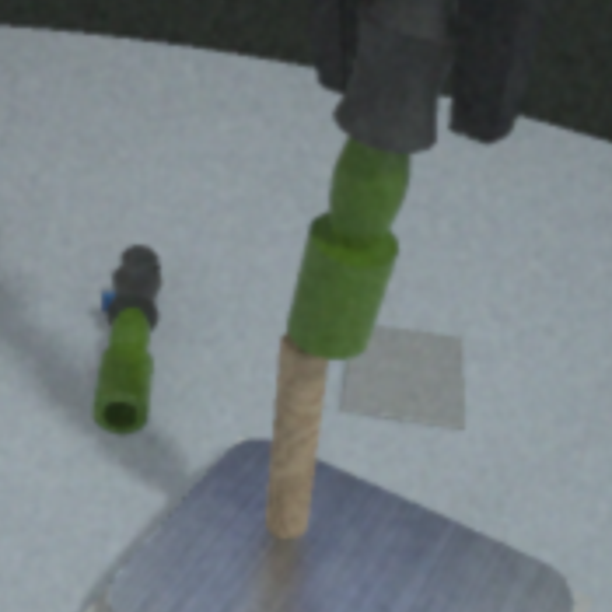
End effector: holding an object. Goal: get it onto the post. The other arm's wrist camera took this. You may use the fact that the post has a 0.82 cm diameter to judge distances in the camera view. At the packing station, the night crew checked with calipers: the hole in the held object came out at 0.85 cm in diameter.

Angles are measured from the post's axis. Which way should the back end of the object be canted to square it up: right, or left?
It should be canted left.

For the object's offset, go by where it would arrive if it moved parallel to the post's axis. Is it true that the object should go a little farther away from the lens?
Yes

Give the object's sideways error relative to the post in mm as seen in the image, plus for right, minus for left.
+3 mm

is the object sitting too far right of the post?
yes

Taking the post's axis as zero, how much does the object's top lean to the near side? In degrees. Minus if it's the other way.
+5

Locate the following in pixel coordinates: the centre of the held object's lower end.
[328, 331]

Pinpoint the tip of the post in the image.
[305, 340]

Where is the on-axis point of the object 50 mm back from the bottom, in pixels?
[406, 46]

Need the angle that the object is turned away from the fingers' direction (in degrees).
13°

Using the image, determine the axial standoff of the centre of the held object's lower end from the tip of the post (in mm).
4 mm

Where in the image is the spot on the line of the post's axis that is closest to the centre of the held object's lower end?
[307, 322]

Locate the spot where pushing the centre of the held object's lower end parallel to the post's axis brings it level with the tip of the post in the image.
[326, 348]
